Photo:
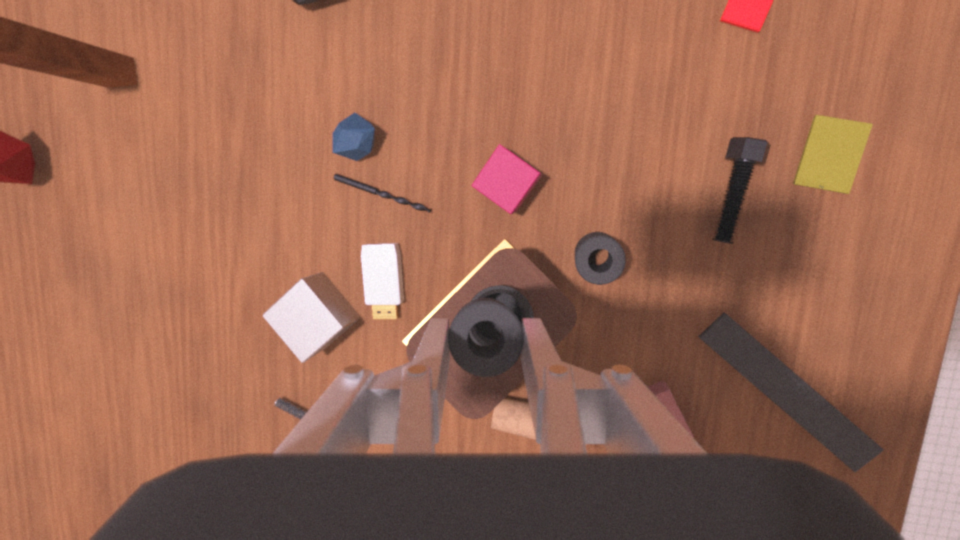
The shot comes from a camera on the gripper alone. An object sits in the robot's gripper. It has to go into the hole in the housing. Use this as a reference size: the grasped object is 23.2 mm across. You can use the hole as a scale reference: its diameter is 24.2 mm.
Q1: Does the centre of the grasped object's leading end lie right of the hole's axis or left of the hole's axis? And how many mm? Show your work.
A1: Leading end at [485, 330], hole at [499, 319]
Gap along the axis ≈ 41.7 mm
Pushed straight in, it lands at [483, 320]
Its miss has a component of 16.2 px left
Scale that way ≈ 2.24 px/mm
Offset = 16.2 / 2.24 = 7.2 mm
So: 7.2 mm left
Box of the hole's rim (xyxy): [472, 293, 526, 346]
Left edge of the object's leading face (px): [452, 330]
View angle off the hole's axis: 5°
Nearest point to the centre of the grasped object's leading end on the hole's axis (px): [505, 329]
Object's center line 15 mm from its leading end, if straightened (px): [485, 334]
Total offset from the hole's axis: 7.3 mm
